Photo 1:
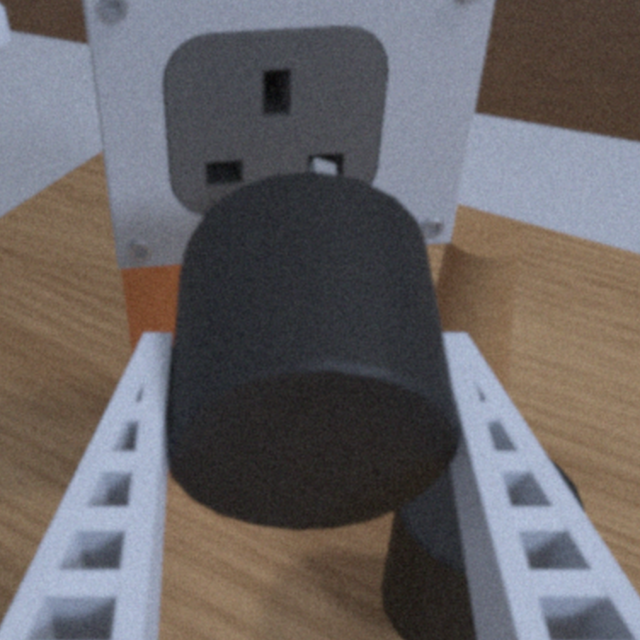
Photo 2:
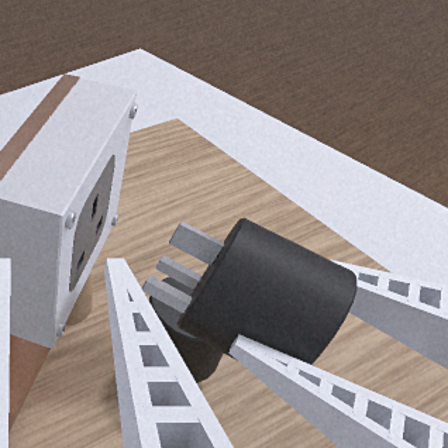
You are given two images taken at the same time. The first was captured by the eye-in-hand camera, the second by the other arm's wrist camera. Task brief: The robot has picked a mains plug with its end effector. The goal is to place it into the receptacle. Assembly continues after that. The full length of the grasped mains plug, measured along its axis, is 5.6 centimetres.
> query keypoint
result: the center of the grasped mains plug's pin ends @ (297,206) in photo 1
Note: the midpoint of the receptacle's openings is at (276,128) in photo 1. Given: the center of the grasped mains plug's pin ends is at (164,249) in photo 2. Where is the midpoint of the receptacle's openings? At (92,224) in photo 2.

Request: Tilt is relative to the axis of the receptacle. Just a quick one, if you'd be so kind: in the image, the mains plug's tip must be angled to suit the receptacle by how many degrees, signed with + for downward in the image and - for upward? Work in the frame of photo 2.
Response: +12.3°
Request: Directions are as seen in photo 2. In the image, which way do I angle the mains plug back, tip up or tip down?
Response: Tip down
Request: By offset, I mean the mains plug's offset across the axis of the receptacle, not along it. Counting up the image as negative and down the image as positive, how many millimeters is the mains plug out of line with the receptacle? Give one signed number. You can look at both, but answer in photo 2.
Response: +2.0 mm
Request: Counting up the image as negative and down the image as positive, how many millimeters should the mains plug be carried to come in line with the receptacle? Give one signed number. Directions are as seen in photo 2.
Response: -2.0 mm
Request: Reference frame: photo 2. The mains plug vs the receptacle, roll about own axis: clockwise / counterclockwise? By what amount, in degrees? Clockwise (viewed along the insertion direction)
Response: 21.2° clockwise
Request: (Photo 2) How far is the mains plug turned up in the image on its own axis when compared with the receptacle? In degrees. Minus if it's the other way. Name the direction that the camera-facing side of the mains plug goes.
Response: 21.2
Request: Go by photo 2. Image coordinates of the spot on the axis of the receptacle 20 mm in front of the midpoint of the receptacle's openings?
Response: (146,238)
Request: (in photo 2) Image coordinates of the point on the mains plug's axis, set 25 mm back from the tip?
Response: (229,284)
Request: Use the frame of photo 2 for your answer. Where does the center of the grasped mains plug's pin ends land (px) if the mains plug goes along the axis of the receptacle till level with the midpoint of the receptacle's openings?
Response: (91,229)
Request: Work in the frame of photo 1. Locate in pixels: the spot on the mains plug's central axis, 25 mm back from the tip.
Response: (302,305)
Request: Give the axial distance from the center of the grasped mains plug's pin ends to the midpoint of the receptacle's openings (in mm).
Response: 27.2
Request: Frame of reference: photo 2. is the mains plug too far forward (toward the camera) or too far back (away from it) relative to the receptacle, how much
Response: too far back, 1.7 mm
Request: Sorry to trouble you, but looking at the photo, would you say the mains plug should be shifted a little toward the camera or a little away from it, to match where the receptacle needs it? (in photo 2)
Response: toward
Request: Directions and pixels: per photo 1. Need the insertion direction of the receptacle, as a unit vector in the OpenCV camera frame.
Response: [-0.13, -0.66, 0.74]
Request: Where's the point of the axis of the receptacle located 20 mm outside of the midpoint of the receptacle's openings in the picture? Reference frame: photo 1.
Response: (292,175)
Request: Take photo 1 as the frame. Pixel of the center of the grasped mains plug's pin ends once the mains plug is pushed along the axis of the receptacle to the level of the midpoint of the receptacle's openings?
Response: (275,140)
